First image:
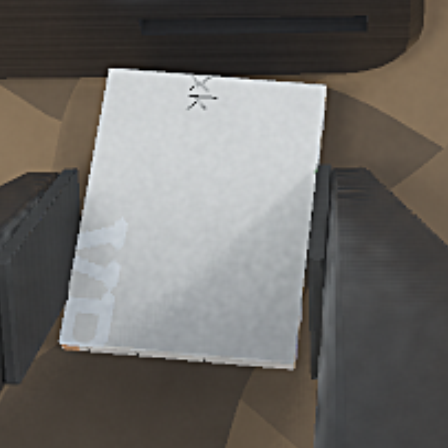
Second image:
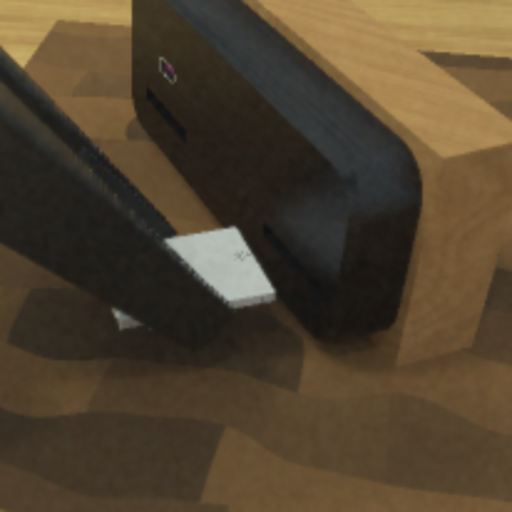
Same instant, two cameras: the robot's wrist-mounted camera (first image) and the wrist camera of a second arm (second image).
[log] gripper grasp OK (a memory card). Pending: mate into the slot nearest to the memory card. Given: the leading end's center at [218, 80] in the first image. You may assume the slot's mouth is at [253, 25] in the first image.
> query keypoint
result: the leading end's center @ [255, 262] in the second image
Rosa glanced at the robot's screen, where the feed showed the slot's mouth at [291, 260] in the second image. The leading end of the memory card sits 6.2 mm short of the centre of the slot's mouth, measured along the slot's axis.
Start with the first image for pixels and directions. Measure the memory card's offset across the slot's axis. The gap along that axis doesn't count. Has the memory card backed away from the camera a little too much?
Yes
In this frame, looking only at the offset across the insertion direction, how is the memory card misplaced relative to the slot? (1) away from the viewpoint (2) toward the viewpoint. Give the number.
1
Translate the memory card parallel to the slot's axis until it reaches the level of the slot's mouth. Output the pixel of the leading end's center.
[220, 31]
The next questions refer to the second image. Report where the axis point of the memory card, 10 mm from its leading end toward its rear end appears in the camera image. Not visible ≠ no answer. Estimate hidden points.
[208, 270]
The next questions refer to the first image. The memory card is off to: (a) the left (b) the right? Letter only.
a
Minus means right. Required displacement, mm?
-3.7 mm
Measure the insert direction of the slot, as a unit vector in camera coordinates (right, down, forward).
[-0.02, -0.91, 0.41]
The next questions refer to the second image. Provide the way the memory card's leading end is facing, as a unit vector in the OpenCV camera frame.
[0.98, -0.19, 0.10]
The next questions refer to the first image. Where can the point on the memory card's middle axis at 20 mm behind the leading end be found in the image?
[193, 247]
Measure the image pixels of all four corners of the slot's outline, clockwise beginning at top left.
[137, 19], [367, 15], [367, 31], [141, 35]
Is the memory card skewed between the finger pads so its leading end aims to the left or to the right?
Right
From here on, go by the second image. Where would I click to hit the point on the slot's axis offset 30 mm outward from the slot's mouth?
[155, 294]
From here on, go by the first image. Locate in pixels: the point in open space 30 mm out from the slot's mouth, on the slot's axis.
[248, 276]
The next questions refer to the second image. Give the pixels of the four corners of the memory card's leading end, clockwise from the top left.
[236, 226], [276, 292], [275, 300], [235, 235]
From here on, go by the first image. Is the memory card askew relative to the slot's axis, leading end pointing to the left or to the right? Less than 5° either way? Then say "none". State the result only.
Right
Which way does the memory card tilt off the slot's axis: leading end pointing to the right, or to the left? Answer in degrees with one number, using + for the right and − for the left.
6.1
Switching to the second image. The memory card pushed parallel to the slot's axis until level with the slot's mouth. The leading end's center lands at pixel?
[282, 255]
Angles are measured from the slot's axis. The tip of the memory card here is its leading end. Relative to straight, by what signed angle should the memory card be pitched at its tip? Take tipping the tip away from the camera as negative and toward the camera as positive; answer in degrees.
-5.1°
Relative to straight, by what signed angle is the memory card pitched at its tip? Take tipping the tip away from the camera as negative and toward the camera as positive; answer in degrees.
+5.1°
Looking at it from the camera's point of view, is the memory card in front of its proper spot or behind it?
behind
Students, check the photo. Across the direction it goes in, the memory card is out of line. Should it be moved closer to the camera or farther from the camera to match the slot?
Closer
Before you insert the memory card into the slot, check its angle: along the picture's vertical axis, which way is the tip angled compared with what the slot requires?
Down
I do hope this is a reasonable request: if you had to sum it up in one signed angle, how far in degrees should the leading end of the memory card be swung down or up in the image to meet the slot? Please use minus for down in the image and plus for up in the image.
+3.5°
